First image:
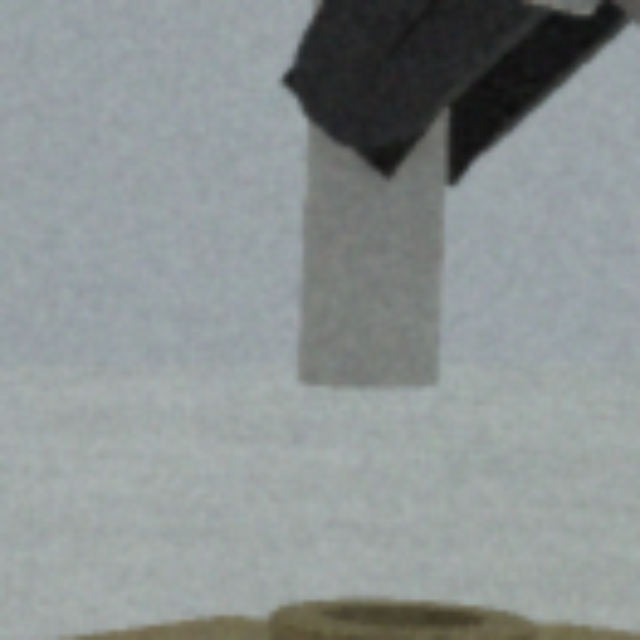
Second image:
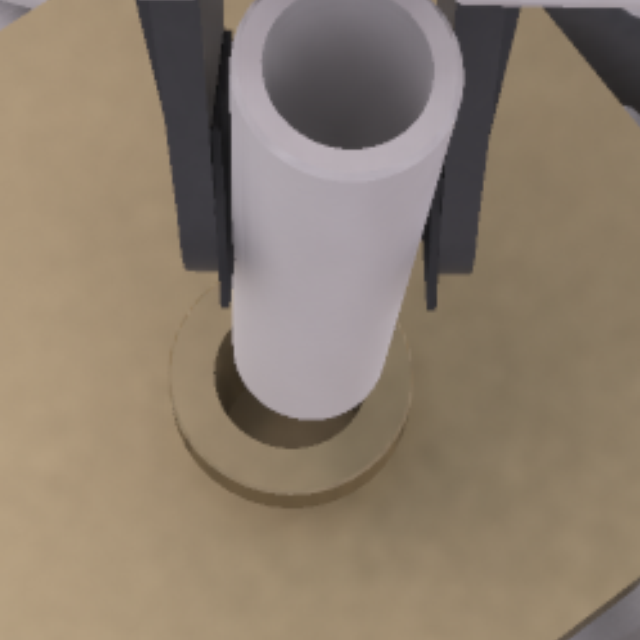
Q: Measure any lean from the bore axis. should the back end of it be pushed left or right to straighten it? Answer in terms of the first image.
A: right

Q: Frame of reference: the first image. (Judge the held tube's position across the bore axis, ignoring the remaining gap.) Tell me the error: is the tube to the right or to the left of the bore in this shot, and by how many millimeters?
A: To the left, 6 millimeters

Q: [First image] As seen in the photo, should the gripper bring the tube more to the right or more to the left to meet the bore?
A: It should bring it more to the right.

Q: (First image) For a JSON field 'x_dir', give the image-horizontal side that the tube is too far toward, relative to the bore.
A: left
